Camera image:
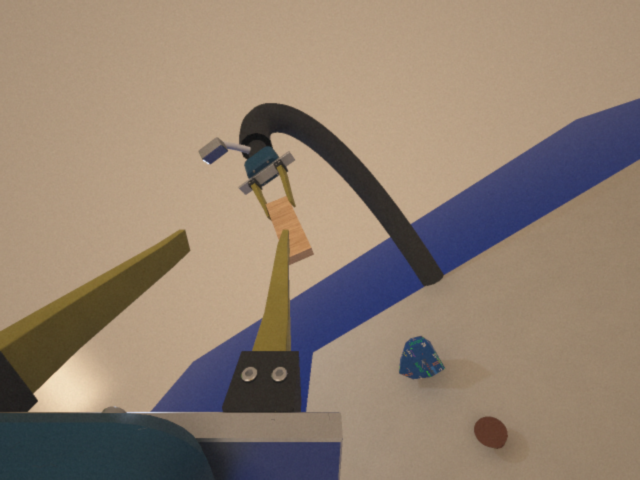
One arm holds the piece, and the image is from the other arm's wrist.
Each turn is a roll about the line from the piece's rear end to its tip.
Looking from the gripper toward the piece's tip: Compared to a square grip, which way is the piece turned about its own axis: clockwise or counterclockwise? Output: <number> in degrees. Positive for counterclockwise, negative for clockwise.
16
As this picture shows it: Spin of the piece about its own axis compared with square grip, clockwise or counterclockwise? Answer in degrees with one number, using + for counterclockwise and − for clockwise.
-16
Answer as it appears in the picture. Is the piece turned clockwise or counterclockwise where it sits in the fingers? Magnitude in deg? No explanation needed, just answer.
clockwise, 16 degrees
